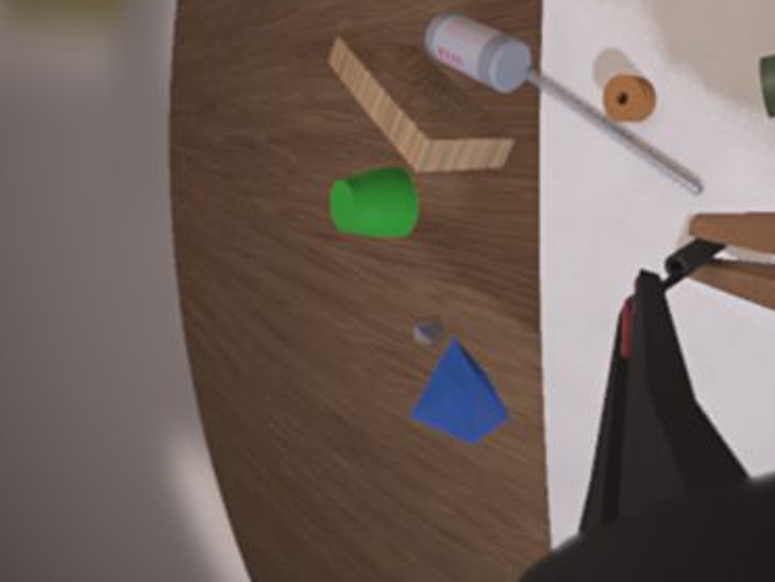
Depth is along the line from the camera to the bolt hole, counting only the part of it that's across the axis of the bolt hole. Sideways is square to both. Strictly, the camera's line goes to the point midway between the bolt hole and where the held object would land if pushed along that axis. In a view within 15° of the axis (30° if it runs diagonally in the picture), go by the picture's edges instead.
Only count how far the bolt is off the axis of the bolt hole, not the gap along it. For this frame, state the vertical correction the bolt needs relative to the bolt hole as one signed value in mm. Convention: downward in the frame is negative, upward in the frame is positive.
+2.2 mm
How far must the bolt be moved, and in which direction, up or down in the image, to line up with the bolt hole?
2.2 mm up
